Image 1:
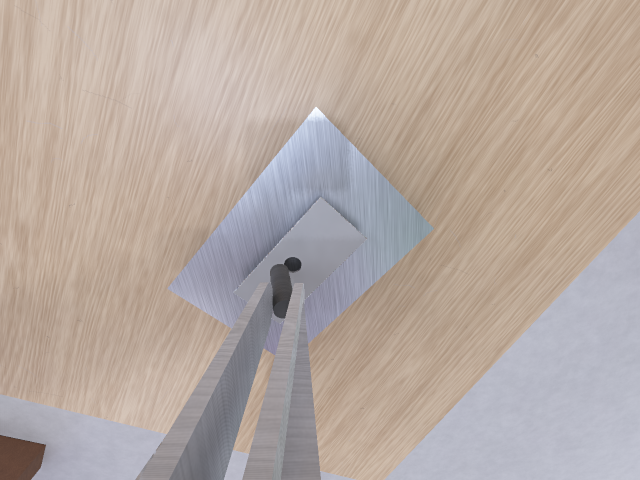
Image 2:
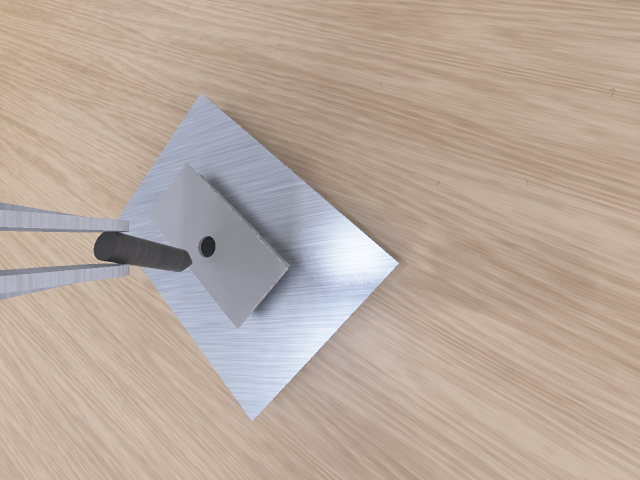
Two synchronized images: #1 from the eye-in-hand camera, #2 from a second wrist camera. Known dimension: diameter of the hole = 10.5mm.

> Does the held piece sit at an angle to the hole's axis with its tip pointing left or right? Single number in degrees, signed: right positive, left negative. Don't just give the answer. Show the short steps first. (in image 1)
Tip at (278,266)
30 mm back along its center line: (283,299)
If it were straight, that would be at (272,296)
The difference has a component of 11.2 px right
At about 2.2 px/mm, that's 11.2 / 2.2 = 5.1 mm
Its tail end leans asin(5.1 / 30) = 10° that way, so its tip points left
So: -10
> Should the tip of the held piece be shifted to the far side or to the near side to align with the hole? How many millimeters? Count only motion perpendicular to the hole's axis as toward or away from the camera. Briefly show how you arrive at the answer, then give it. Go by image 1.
Image 1: tip at (278,266), hole at (292,264)
Image 2: tip at (190,262), hole at (206,246)
Let g be the gap along the axis, d the offset away from image 1's camera, and s the offset to the right in image 1
s ≈ -8.0 mm
In image 1 it looks 1.3 mm out along the axis: 0.45 g + 0.89 d + 0.05 s = 1.3
In image 2 it looks 6.3 mm out along the axis: 0.68 g - 0.73 d - 0.07 s = 6.3
Solving: g = 6.8 mm, d = -1.5 mm
So: 1.5 mm to the far side
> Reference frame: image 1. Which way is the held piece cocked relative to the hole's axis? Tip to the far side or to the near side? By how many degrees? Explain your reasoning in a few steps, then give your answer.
Tip at (278,266)
30 mm back along its center line: (283,299)
If it were straight, that would be at (272,296)
The difference has a component of 2.2 px to the far side
At about 1.86 px/mm, that's 2.2 / 1.86 = 1.2 mm
Its tail end leans asin(1.2 / 30) = 2° that way, so its tip points to the near side
So: 2° to the near side
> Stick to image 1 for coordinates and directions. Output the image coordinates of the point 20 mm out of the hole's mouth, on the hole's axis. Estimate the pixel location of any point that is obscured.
(291,282)
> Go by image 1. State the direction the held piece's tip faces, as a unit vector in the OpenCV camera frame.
[-0.22, -0.42, 0.88]
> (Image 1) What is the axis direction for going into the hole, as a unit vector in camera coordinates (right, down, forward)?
[-0.06, -0.36, 0.93]
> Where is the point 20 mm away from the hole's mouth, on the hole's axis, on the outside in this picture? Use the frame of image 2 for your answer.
(170,244)
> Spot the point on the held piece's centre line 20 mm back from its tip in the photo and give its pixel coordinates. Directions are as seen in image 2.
(152,254)
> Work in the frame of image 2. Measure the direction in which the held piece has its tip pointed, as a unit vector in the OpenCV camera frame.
[0.26, 0.23, 0.94]
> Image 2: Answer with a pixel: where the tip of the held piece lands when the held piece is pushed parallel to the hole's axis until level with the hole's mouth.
(201,262)
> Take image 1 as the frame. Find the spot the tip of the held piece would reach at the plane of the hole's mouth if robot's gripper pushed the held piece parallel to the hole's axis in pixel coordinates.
(279,260)
